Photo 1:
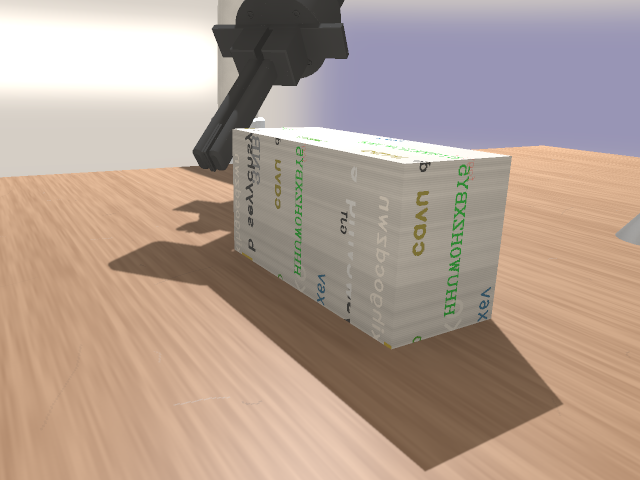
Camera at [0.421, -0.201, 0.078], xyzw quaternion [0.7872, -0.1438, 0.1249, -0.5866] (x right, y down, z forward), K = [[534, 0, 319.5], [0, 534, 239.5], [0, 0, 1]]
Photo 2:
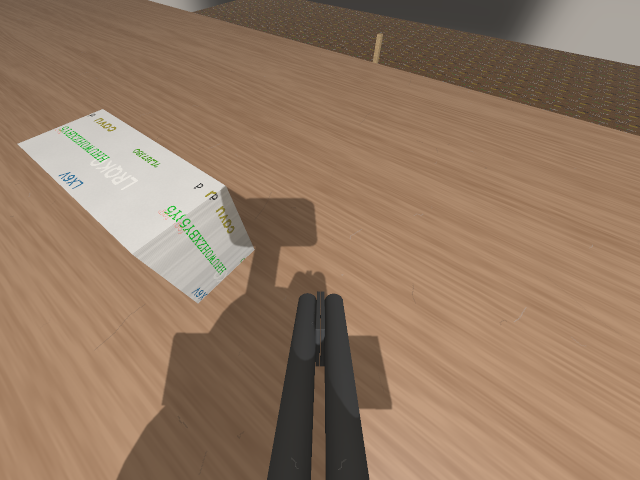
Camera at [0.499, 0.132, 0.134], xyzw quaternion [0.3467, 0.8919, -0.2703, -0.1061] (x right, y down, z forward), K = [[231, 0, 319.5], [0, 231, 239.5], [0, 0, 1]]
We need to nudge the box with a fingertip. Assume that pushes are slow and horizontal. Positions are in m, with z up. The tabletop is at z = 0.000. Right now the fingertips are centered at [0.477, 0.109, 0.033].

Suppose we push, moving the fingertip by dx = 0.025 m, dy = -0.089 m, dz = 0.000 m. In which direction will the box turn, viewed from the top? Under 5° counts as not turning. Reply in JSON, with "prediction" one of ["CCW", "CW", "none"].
{"prediction": "none"}

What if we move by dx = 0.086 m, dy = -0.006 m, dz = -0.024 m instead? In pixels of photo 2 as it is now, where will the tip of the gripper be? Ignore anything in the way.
[149, 460]

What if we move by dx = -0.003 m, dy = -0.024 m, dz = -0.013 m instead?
[294, 278]

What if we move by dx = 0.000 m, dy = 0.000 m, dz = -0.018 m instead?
[320, 318]

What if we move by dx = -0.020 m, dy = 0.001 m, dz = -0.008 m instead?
[351, 288]
